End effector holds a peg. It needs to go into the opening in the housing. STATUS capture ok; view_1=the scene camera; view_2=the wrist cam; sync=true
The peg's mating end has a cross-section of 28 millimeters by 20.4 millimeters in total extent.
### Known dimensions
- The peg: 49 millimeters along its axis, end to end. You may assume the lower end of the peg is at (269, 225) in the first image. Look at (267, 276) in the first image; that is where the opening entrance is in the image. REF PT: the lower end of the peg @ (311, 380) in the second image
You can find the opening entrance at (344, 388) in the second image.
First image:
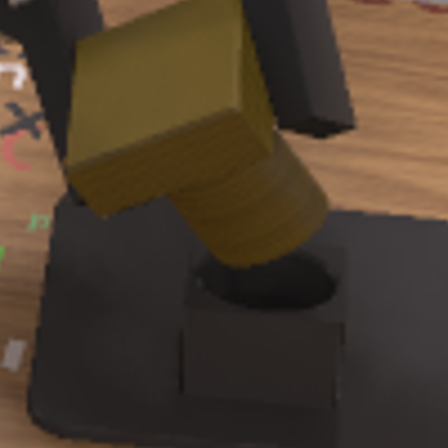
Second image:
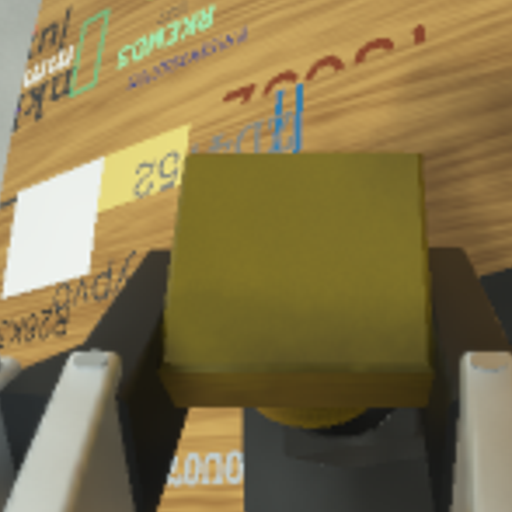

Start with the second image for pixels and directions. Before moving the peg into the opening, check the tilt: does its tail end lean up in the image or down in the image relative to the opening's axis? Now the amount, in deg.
Up, 21°

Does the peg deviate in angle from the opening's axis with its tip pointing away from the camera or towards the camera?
Away

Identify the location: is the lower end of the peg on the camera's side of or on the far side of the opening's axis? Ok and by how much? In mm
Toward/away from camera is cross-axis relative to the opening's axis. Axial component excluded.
Camera's side, 0.9 mm

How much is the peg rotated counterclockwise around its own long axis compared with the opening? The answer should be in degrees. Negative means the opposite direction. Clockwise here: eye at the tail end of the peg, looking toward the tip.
-1
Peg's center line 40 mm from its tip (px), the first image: (175, 102)
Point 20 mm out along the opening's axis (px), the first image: (275, 201)
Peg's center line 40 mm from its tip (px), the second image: (301, 281)
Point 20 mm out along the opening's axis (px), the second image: (288, 370)
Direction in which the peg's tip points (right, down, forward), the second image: [0.00, 0.46, 0.89]
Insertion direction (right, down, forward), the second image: [0.54, 0.25, 0.81]
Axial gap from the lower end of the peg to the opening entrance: 13.1 mm
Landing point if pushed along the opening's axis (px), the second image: (346, 392)
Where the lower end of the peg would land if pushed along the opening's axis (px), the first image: (264, 273)
